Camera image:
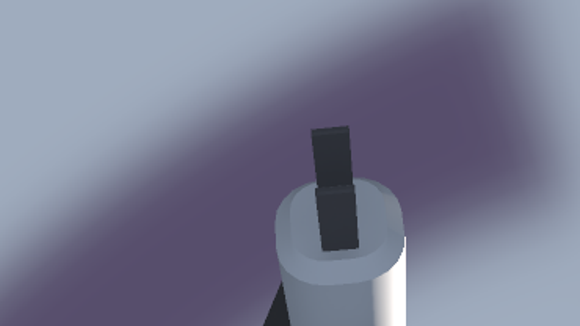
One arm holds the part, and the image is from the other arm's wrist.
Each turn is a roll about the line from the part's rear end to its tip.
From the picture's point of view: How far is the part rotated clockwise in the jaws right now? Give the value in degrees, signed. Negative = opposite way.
20.0

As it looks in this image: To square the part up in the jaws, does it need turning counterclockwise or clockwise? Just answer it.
Counterclockwise

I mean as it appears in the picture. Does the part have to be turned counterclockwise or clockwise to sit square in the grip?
Counterclockwise

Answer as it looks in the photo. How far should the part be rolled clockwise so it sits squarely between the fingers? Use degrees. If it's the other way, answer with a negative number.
-20.0
